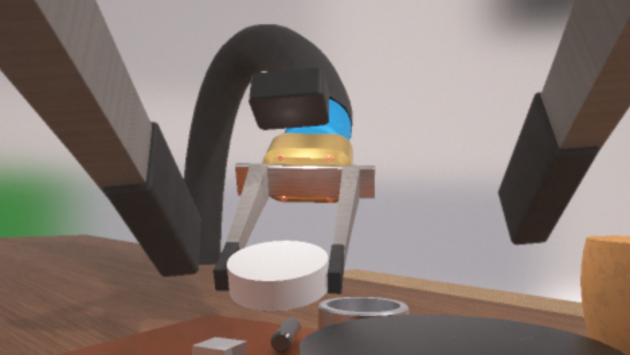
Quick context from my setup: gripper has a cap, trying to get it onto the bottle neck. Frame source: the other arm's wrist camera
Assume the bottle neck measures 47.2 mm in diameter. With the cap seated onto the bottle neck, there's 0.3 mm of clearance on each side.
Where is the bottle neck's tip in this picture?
[363, 304]

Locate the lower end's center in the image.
[279, 287]

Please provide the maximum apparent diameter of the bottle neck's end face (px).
87

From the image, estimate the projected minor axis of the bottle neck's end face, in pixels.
16

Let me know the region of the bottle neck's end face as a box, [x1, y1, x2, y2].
[320, 296, 406, 313]

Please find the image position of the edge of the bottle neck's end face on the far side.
[360, 296]

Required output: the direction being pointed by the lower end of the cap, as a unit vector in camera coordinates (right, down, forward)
[0.02, 0.94, 0.33]

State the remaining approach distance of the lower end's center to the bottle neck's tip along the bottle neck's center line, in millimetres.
7.6 mm

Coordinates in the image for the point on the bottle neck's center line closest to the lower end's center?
[363, 289]

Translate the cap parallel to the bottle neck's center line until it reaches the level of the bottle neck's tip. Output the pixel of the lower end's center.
[279, 302]

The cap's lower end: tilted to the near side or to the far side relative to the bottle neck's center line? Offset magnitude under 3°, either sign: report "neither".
far side

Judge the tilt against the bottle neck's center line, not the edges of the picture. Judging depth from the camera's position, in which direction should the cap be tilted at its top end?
Away from the camera's position

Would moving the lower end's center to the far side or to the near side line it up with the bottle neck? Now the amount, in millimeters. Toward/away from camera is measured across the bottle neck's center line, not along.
Can't tell exactly from this view: somewhere between 15.0 mm to the near side and 0.0 mm. I'd look again from closer, or from another side.

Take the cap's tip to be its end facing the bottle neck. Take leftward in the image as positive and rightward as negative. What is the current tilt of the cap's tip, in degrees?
-3°

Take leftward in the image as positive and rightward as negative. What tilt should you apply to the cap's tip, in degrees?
3°
